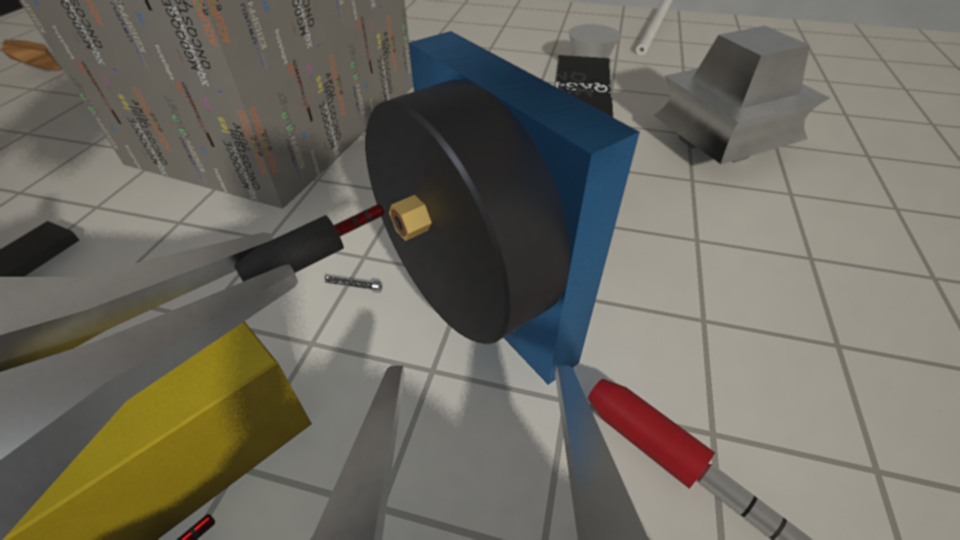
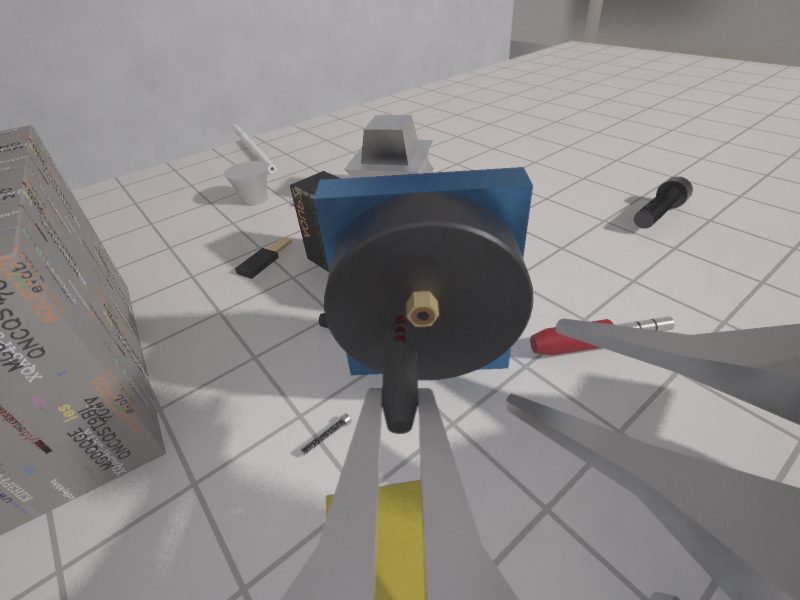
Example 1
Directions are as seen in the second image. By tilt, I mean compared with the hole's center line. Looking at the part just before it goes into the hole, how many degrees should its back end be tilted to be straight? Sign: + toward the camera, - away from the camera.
+4°

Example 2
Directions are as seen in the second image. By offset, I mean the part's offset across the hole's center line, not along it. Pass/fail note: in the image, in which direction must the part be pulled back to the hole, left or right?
Right
